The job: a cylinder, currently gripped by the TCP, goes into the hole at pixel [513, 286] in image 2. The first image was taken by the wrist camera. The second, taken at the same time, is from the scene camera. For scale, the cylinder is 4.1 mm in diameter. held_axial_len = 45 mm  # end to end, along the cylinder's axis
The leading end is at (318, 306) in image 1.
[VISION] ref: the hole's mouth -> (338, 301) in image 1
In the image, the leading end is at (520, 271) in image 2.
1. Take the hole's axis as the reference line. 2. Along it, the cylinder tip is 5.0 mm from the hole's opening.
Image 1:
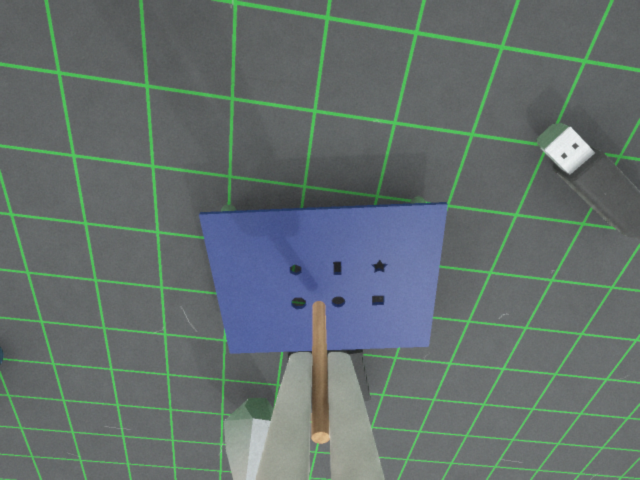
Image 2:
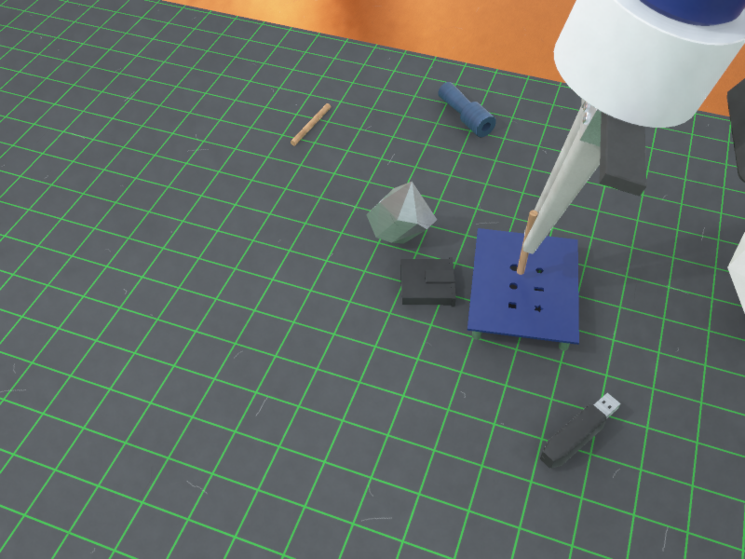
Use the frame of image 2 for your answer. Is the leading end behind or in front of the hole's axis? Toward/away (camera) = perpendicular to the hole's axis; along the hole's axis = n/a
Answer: Behind

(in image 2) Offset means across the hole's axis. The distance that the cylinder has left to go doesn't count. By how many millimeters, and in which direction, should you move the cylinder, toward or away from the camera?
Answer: 6.6 mm toward the camera

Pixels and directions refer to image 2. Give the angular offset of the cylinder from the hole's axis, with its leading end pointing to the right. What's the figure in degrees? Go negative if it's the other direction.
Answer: 0

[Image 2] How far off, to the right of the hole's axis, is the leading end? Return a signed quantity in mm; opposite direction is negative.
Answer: +2.0

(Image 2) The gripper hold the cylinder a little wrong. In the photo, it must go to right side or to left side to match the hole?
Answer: Left side

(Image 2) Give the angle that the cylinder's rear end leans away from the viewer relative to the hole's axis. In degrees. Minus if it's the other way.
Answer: 0

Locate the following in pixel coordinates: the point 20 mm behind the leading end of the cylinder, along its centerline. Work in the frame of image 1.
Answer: (319, 353)

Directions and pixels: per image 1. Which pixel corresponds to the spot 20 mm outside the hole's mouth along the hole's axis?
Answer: (341, 346)

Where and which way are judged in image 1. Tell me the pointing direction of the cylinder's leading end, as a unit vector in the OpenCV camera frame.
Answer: [-0.01, -0.50, 0.86]

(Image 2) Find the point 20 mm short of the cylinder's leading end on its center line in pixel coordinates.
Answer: (526, 246)

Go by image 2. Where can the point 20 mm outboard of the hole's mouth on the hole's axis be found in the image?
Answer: (518, 261)

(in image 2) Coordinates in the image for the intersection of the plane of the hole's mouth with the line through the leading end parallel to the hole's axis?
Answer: (519, 277)

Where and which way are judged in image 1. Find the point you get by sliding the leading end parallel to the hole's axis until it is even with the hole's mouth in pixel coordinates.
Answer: (318, 296)

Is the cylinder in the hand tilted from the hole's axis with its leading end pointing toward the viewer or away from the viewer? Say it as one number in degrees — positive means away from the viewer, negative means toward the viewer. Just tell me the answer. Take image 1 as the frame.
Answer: 0

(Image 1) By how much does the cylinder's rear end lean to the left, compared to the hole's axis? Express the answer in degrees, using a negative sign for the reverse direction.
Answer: 0

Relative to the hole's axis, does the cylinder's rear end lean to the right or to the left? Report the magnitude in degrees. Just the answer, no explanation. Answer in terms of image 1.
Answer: 0°
